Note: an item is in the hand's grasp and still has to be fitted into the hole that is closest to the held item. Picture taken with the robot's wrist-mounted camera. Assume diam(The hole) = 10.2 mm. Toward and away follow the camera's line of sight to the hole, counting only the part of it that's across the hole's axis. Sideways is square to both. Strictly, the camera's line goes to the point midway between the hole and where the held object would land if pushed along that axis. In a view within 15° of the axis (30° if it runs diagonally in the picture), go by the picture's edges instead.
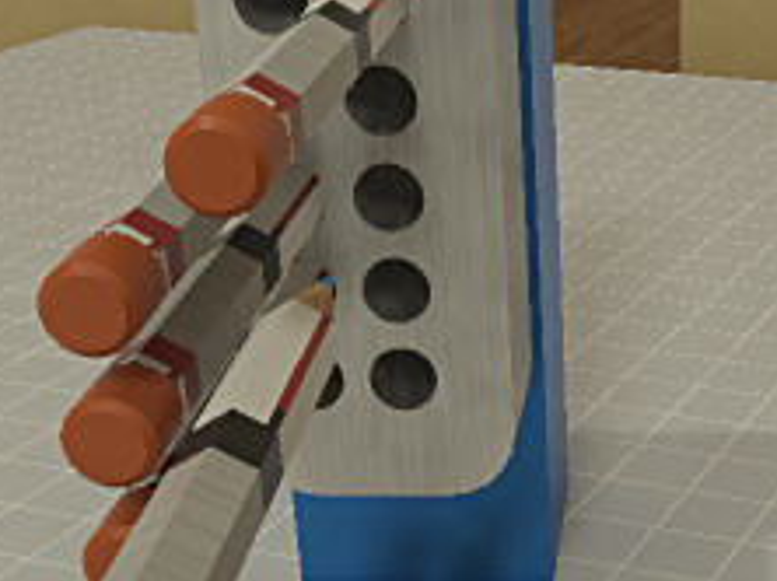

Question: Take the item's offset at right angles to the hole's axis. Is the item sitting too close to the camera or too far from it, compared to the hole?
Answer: Too far
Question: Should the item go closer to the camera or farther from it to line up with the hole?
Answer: Closer
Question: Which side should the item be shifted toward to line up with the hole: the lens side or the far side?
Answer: the lens side
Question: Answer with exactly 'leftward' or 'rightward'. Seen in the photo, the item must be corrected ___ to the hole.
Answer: rightward
